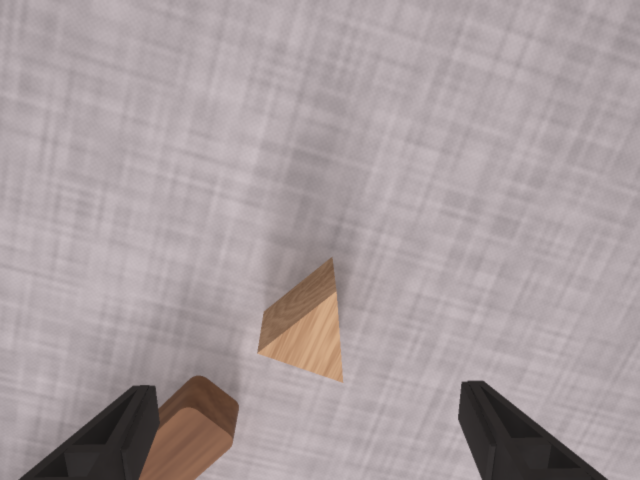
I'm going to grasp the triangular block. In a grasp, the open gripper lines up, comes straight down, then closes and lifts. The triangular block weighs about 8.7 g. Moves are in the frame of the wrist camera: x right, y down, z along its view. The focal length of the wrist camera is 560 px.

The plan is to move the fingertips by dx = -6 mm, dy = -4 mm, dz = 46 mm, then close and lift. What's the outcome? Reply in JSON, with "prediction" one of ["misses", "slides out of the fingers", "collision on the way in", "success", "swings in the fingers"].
{"prediction": "misses"}

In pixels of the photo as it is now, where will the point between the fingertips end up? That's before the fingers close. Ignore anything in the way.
(293, 349)

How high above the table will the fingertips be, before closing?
36 mm

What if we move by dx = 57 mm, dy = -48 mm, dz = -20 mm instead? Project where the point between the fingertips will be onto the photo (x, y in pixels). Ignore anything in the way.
(587, 195)

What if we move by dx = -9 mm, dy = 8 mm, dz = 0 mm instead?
(273, 437)

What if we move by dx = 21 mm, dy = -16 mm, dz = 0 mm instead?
(398, 336)
